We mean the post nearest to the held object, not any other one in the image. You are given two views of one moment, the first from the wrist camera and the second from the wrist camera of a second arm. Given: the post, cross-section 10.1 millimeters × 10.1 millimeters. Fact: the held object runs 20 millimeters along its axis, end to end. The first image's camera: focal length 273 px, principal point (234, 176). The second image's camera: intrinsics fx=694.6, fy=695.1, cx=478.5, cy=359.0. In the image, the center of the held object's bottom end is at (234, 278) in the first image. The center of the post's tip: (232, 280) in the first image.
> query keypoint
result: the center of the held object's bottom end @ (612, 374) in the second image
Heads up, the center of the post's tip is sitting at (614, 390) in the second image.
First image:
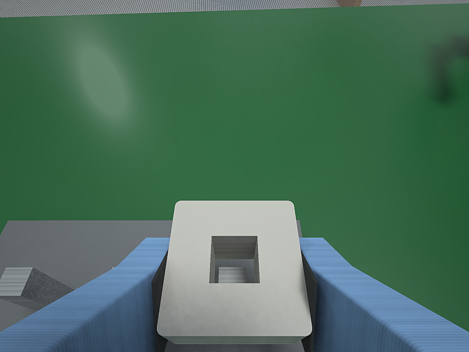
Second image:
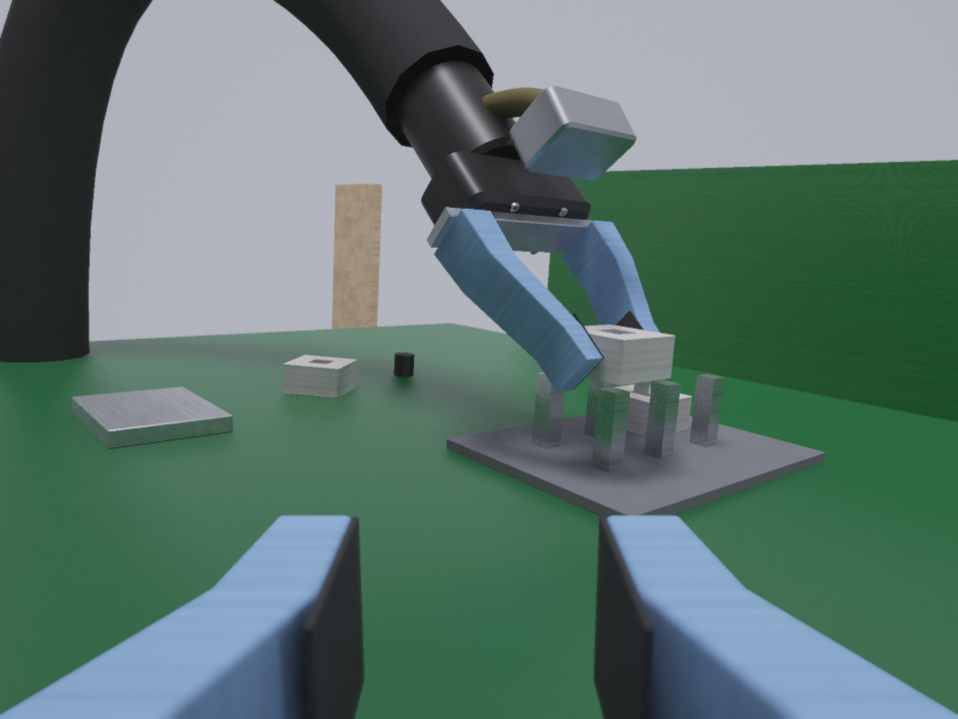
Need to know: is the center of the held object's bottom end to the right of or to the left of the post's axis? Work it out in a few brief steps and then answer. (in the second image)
Bottom at (612, 374), post at (614, 390)
Gap along the axis ≈ 7.4 mm
Pushed straight on, it lands at (610, 389)
Its miss has a component of 3.5 px to the left
Scale that way ≈ 2.22 px/mm
Offset = 3.5 / 2.22 = 1.6 mm
Answer: Left
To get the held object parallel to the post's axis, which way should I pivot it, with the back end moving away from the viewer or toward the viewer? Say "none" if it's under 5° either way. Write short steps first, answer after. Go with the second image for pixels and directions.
If it were straight, the held object would be seen about 80° from end-on
It's seen about 80° from end-on
Its back end leans 80 - 80 = 0°
Answer: none
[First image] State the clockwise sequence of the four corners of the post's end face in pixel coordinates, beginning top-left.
(218, 267), (245, 267), (246, 295), (218, 295)
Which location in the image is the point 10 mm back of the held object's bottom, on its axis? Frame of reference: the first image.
(234, 269)
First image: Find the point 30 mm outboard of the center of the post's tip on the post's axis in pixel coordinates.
(231, 249)
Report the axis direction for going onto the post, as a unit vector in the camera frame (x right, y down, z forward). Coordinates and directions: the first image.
[0.00, 0.60, 0.80]
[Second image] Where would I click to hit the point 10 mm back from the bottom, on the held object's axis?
(614, 352)
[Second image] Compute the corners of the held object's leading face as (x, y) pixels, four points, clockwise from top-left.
(553, 369), (607, 363), (672, 378), (618, 386)
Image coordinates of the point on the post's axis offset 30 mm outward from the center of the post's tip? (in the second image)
(620, 325)
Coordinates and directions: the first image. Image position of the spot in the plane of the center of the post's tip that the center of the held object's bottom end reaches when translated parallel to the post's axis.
(234, 284)
